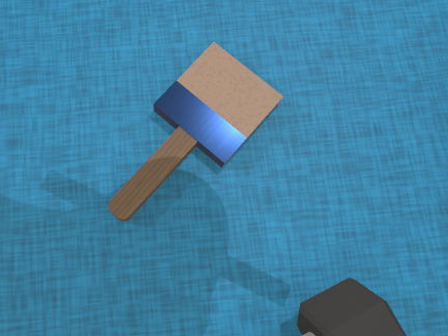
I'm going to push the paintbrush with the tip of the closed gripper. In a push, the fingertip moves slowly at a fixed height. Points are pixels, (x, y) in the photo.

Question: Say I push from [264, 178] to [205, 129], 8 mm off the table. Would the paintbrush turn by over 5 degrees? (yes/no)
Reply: no
